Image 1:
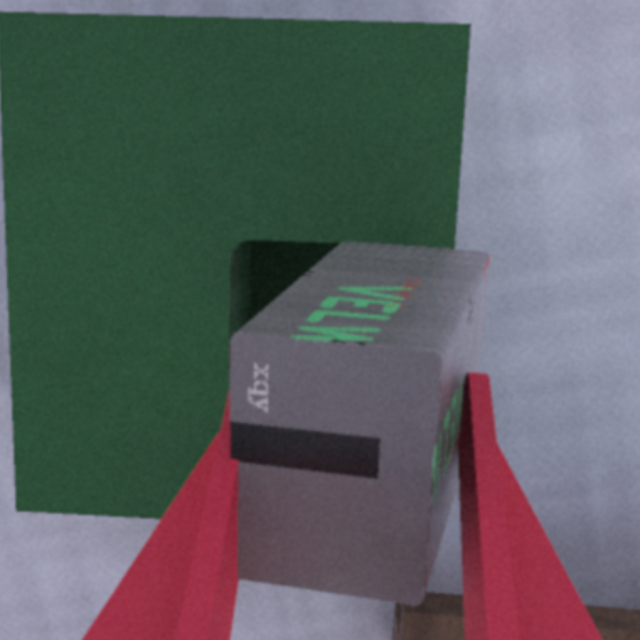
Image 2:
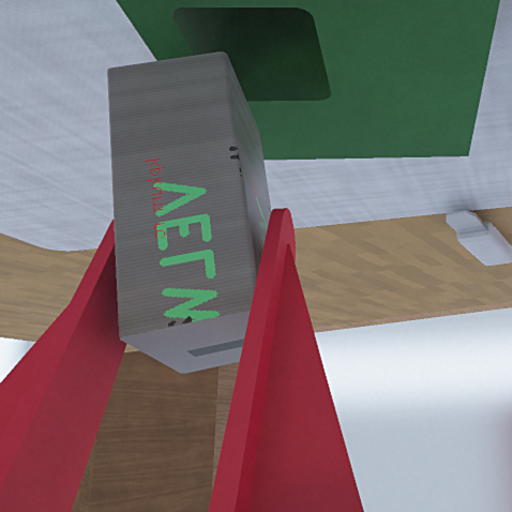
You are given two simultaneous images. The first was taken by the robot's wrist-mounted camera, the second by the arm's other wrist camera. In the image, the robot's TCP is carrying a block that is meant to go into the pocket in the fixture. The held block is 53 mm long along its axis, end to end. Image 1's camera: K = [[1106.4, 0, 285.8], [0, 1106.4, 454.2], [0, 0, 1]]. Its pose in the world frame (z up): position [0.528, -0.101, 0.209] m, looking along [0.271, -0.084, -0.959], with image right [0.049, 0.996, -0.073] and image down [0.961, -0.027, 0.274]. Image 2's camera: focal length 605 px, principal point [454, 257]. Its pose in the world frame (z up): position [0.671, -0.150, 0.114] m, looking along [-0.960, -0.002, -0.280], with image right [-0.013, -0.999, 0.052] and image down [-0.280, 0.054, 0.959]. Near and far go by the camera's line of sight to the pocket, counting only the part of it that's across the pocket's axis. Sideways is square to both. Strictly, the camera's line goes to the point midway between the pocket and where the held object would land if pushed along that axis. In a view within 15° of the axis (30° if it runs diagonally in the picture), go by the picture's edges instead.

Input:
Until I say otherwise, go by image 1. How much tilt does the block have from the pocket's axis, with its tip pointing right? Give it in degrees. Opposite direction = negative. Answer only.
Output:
+10.6
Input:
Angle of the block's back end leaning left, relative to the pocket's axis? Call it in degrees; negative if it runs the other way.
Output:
+10.6
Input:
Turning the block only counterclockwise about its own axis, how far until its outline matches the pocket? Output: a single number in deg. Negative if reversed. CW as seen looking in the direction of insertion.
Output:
+0.4
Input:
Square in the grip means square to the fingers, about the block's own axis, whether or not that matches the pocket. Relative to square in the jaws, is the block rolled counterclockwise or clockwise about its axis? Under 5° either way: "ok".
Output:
ok
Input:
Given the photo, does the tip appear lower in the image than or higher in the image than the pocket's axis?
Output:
Higher
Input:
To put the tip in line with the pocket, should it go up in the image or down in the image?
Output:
Down
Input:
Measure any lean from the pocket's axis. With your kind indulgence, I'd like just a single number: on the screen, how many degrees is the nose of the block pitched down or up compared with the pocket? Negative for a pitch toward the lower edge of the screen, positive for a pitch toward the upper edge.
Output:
+5.3°
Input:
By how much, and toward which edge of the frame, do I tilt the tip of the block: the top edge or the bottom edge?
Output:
5.3° toward the bottom edge
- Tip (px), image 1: [407, 342]
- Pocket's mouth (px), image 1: [311, 347]
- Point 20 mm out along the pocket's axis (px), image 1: [304, 373]
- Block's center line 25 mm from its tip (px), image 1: [376, 392]
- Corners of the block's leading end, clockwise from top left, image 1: [338, 240], [490, 251], [473, 440], [331, 424]
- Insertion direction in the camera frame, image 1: [0.07, -0.27, 0.96]
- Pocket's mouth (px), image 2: [260, 59]
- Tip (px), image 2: [191, 105]
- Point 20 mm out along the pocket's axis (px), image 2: [257, 144]
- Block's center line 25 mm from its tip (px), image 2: [202, 208]
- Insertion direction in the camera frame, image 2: [-0.05, -0.96, 0.28]
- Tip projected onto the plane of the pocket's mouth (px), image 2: [194, 68]
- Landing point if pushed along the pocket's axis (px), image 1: [405, 332]
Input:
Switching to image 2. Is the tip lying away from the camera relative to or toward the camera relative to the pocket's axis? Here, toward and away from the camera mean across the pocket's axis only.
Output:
Away
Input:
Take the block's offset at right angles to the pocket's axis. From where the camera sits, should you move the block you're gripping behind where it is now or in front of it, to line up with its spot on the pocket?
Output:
In front
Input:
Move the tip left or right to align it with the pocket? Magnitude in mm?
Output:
Right, 13.1 mm
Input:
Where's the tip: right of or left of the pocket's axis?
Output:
Left
